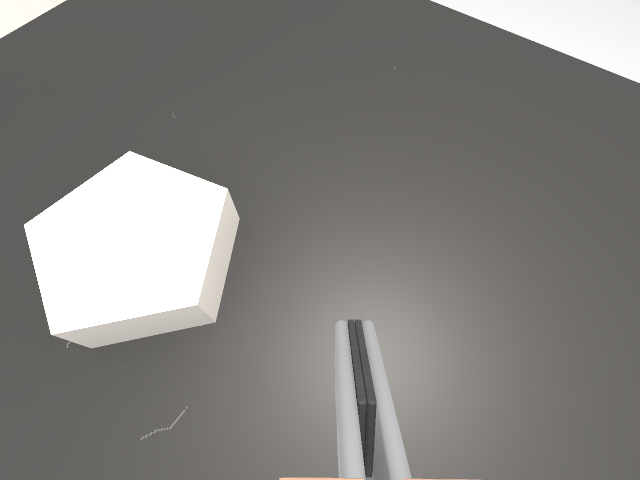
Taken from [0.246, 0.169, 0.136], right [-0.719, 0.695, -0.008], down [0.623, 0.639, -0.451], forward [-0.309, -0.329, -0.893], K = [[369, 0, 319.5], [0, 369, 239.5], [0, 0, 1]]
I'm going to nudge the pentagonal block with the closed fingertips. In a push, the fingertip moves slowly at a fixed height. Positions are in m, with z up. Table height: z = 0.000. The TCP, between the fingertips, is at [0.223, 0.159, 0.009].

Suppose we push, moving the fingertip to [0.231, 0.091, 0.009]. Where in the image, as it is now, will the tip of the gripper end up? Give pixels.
[209, 235]

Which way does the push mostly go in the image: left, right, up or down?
left

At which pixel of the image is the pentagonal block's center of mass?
[141, 248]

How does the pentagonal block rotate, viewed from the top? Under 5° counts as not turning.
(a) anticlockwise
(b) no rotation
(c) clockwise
a
